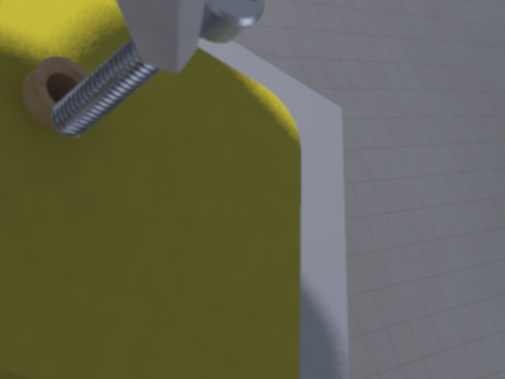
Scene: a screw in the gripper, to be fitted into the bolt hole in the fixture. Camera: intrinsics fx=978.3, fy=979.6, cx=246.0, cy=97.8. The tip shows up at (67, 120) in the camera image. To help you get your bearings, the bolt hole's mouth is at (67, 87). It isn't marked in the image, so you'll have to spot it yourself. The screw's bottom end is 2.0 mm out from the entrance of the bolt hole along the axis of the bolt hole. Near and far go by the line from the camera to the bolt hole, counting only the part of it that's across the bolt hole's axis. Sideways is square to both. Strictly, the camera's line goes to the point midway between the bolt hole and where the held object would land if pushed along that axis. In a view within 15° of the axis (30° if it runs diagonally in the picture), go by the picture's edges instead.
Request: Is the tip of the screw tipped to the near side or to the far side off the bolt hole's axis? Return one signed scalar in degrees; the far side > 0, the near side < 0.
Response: 4

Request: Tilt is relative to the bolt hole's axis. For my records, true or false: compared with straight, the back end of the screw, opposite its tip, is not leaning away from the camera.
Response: True

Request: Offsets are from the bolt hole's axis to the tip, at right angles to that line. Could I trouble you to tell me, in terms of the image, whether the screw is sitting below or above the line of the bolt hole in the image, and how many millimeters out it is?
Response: Below, 3.7 mm

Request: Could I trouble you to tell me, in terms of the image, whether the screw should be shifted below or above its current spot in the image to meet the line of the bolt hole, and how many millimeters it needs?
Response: Above, 3.7 mm

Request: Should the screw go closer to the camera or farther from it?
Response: Farther

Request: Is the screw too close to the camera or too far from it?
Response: Too close
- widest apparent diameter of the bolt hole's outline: 42 px
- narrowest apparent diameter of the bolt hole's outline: 29 px
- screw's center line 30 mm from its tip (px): (184, 21)
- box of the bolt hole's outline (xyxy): [49, 69, 85, 105]
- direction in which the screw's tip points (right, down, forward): [-0.62, 0.44, 0.65]
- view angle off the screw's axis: 40°
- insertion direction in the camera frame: [-0.65, 0.47, 0.60]
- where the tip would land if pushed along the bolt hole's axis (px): (60, 126)
